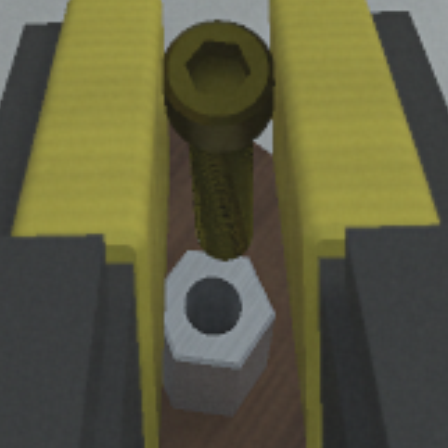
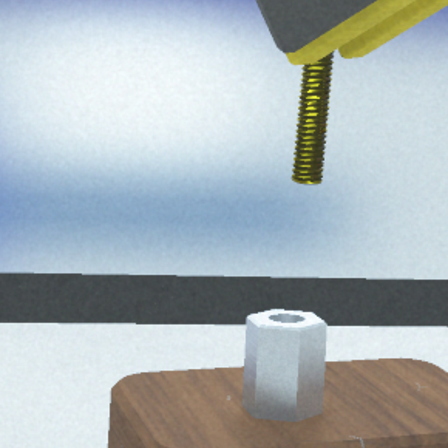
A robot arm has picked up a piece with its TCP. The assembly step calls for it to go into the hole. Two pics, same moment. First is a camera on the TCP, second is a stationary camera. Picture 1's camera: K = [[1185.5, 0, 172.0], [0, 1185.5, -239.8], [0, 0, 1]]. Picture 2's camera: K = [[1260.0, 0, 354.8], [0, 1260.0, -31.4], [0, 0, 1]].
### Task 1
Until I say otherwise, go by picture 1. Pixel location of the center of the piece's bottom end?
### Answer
(224, 233)

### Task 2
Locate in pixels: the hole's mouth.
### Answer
(213, 305)

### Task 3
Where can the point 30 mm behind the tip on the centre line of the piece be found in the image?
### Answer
(218, 75)

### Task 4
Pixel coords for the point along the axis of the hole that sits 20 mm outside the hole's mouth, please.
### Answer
(221, 214)

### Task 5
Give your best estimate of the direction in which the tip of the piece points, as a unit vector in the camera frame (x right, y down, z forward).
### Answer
[0.05, 0.66, 0.75]

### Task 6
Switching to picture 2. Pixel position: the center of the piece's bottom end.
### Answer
(306, 181)

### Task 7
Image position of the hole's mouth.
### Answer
(286, 318)

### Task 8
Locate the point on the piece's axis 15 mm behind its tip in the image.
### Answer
(315, 84)

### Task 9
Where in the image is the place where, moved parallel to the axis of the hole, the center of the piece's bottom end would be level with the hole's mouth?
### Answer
(299, 320)

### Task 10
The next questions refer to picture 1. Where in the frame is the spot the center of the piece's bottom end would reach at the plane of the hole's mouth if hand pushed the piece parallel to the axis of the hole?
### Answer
(214, 329)

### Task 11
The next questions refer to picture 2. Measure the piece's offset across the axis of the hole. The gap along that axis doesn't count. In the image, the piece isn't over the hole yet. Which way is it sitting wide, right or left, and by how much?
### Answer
Right, 2.0 mm

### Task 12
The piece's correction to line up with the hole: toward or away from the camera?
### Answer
Away

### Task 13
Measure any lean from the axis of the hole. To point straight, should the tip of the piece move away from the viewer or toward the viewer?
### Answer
toward

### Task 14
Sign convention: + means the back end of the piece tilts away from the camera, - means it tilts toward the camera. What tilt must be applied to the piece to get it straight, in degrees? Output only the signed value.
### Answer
+6

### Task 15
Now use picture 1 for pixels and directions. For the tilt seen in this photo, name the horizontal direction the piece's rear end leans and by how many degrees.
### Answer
Left, 3°

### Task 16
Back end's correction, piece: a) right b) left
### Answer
a
